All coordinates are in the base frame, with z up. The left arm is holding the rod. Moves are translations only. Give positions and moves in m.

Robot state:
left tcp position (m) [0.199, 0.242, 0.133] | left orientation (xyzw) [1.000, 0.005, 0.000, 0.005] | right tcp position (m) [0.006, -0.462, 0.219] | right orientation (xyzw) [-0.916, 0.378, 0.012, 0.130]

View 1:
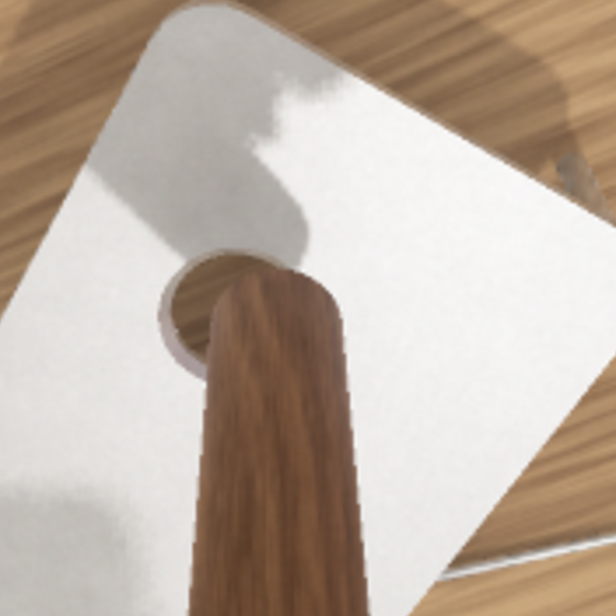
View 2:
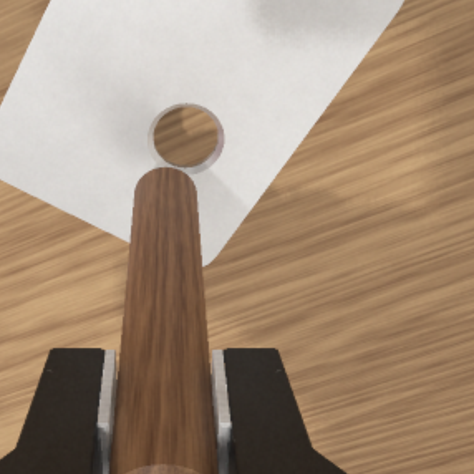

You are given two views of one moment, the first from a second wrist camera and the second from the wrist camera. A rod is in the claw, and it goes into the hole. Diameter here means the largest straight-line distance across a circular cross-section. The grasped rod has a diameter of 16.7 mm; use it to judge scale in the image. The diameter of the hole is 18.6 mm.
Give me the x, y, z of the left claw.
[0.199, 0.242, 0.133]
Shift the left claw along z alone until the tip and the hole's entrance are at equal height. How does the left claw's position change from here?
[0.000, 0.000, -0.017]
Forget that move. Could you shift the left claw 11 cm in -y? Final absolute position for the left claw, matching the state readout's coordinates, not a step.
[0.199, 0.132, 0.133]
